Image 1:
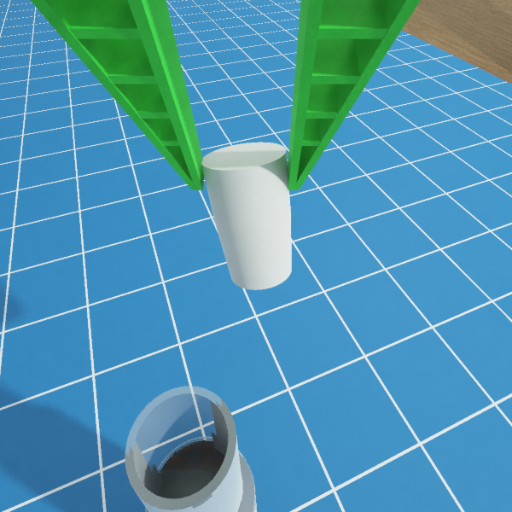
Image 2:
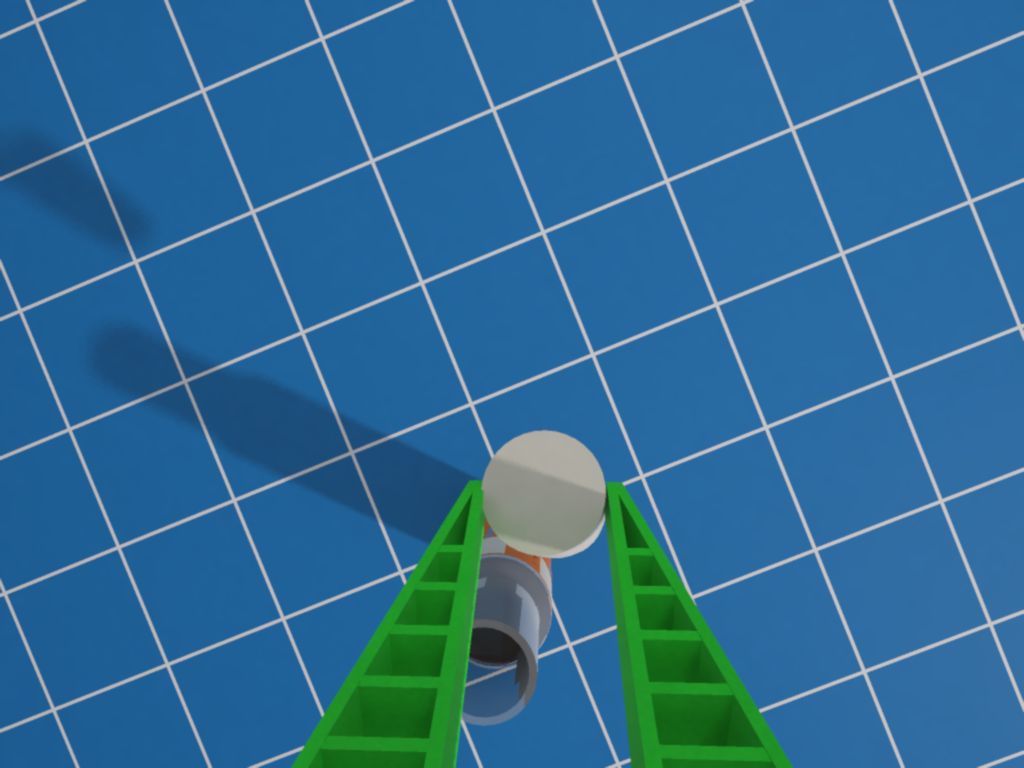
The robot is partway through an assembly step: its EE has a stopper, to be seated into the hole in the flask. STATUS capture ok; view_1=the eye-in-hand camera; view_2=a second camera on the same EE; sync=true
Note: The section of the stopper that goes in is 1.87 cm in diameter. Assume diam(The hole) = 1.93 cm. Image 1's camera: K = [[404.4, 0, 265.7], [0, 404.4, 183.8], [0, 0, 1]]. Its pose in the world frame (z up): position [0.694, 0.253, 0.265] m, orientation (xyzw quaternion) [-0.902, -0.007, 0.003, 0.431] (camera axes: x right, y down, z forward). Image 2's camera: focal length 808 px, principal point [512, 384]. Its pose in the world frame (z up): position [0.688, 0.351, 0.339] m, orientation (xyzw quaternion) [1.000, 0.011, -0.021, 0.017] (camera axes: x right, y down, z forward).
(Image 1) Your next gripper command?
Tilt the stopper's rear end 4° to the right and 18° nearer to the camera, pivoting on its tip. Shift the stopper 22.7 mm to the left and 32.3 mm nearer to the camera. Then slide it straight in.
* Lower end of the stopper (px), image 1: [261, 271]
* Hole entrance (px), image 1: [181, 441]
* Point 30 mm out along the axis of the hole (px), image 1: [157, 371]
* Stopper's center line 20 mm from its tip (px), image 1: [250, 201]
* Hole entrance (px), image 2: [483, 672]
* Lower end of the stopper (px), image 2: [563, 514]
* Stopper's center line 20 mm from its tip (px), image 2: [551, 501]
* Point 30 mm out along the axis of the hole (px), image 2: [470, 739]
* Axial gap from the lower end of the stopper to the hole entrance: 10.6 mm
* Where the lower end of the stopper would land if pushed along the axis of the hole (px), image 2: [562, 504]
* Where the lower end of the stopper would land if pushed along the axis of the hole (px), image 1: [261, 295]
